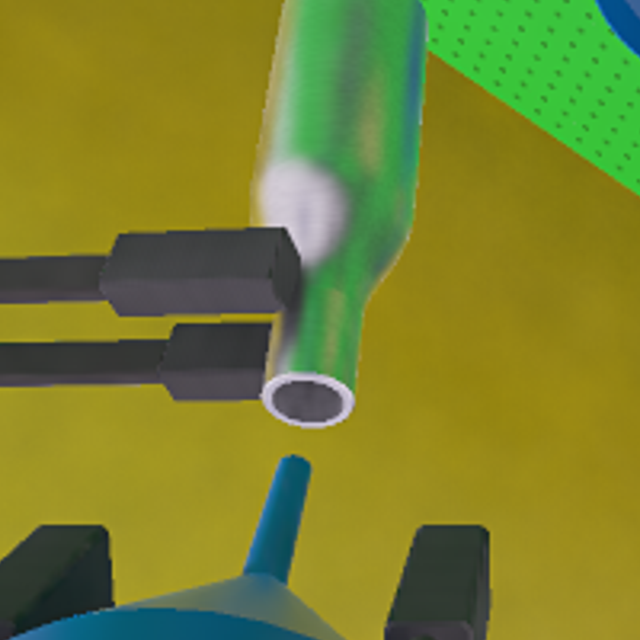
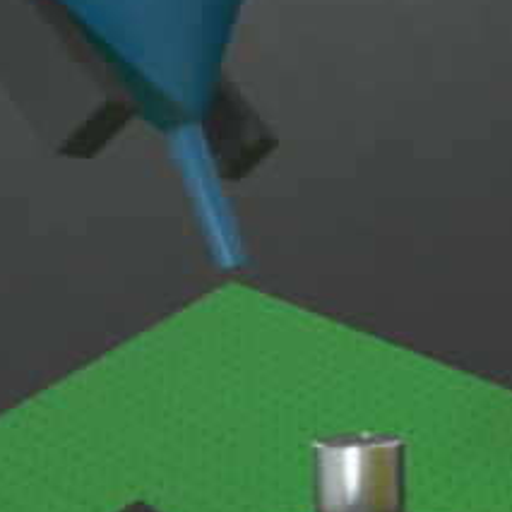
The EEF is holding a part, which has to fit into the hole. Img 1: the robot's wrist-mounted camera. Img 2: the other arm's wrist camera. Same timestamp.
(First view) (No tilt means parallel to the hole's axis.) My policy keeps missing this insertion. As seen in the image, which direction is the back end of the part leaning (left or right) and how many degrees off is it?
Left, 5 degrees

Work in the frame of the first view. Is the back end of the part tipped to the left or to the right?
left

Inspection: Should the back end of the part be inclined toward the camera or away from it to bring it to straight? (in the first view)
The back end should be inclined 19° away from the camera.

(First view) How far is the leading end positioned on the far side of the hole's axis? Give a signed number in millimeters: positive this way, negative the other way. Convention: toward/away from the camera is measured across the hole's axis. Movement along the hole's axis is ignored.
-25.6

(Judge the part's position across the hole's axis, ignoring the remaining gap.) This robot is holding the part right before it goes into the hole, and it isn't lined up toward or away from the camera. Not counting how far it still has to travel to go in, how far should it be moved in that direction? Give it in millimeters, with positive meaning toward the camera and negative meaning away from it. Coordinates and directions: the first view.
-25.6 mm
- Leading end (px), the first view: (294, 468)
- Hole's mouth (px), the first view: (307, 402)
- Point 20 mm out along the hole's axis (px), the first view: (295, 500)
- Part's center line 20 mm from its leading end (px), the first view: (270, 558)
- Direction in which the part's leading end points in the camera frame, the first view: [0.00, -0.54, 0.84]
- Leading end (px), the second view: (234, 267)
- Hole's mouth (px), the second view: (358, 439)
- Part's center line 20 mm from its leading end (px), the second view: (195, 163)
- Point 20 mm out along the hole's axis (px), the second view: (355, 325)
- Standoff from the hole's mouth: 30.5 mm
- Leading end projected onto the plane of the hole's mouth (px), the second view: (240, 433)
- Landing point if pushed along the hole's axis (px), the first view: (315, 308)

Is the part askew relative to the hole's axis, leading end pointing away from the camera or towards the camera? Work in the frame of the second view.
Towards

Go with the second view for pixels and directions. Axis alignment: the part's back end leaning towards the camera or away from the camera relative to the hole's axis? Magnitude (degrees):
8 deg away
